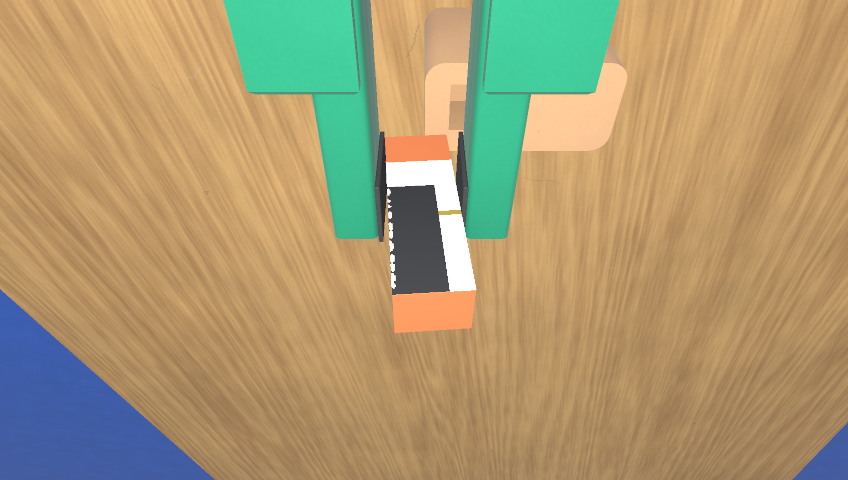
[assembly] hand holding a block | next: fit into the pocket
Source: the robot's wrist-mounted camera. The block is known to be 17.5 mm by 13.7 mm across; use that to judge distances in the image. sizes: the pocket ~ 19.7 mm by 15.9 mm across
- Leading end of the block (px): (415, 155)
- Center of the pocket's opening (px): (481, 108)
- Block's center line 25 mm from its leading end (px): (422, 213)
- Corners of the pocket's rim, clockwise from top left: (450, 84), (517, 84), (510, 130), (448, 130)
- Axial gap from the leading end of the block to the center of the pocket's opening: 17 mm
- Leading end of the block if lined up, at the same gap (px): (486, 139)
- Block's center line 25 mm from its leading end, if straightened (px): (414, 213)
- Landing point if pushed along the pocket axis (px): (416, 123)
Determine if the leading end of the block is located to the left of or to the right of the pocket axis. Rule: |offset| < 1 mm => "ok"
Left
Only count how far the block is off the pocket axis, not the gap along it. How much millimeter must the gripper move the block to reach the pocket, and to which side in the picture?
21 mm to the right
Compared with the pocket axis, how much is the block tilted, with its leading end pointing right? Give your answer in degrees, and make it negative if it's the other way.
-4
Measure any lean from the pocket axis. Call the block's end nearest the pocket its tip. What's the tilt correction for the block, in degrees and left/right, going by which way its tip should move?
4° right
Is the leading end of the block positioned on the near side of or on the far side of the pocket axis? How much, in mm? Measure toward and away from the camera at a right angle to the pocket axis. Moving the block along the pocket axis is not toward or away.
4 mm to the far side
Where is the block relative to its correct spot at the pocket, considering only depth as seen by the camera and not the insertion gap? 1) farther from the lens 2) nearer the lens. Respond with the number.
1
